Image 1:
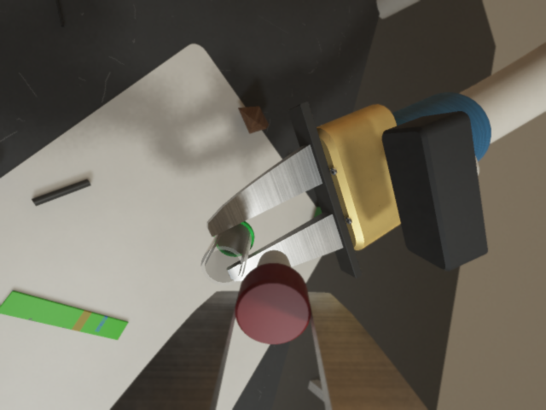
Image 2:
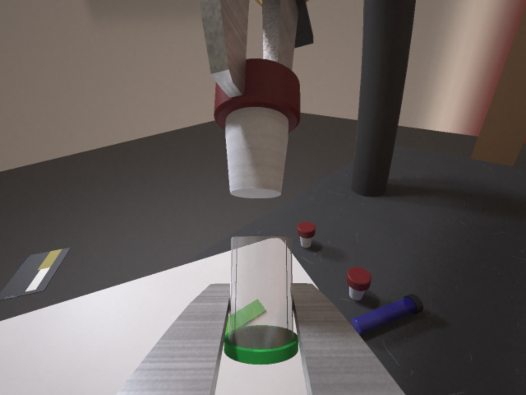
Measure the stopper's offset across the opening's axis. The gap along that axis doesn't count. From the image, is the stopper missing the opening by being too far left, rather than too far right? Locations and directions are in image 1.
No
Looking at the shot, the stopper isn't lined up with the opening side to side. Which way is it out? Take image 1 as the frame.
Right
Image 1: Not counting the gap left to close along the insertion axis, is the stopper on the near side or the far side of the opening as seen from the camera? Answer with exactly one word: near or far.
near
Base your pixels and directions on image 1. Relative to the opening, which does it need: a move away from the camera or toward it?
away
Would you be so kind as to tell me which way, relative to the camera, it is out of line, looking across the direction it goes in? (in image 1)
Toward the camera
